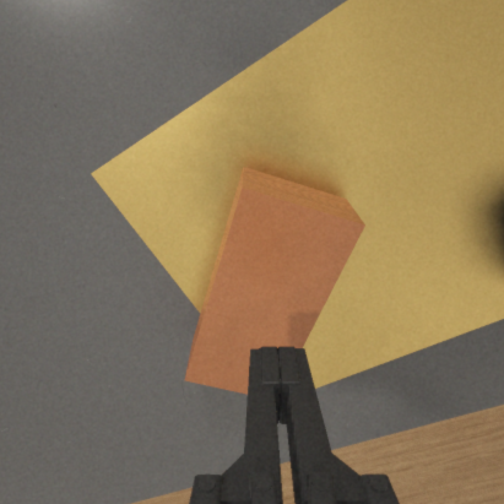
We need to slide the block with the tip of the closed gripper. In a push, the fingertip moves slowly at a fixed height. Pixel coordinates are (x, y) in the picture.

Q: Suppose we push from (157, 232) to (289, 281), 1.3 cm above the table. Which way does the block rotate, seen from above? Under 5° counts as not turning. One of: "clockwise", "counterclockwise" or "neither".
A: clockwise
